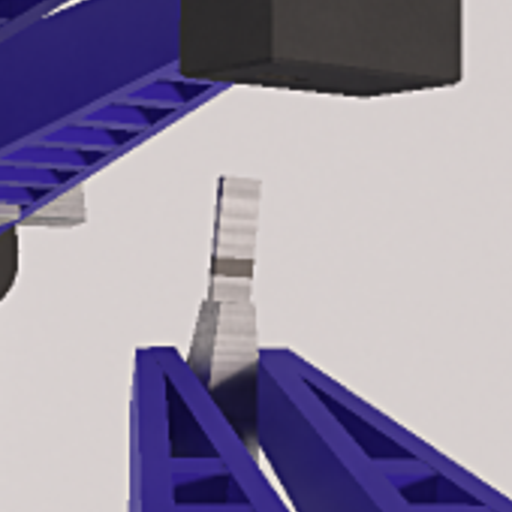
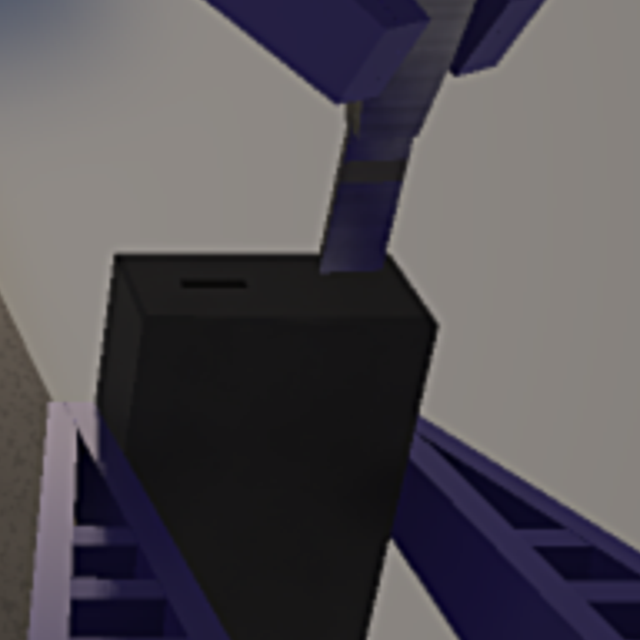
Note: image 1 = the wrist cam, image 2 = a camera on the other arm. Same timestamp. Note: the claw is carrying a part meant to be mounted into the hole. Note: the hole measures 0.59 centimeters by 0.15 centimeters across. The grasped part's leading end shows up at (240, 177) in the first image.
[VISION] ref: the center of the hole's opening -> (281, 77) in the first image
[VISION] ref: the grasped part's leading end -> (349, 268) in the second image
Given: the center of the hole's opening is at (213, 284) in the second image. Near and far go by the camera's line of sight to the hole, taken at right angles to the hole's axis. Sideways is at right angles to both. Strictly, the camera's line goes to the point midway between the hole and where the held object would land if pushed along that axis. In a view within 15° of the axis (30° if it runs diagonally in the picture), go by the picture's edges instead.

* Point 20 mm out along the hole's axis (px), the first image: (280, 281)
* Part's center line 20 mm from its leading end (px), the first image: (222, 364)
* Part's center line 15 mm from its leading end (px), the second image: (385, 108)
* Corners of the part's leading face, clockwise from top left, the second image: (316, 267), (378, 264), (382, 270), (319, 272)
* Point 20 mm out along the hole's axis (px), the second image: (246, 78)
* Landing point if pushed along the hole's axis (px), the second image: (331, 358)
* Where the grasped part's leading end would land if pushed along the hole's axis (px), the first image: (240, 97)

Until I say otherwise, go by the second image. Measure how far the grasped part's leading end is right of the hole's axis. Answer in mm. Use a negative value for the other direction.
+10.6

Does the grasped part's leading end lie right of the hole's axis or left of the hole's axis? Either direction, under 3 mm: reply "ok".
Right

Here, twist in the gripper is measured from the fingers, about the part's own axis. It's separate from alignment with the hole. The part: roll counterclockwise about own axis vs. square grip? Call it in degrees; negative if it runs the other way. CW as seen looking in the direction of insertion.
-25

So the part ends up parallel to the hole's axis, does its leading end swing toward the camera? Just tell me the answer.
Yes

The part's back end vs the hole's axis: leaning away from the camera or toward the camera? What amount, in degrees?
Toward, 6 degrees

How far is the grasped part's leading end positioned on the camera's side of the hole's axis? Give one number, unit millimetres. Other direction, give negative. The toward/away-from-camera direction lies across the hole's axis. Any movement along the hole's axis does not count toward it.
+9.0

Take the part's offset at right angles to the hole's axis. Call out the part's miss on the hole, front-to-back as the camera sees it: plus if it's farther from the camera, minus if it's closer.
-9.0 mm
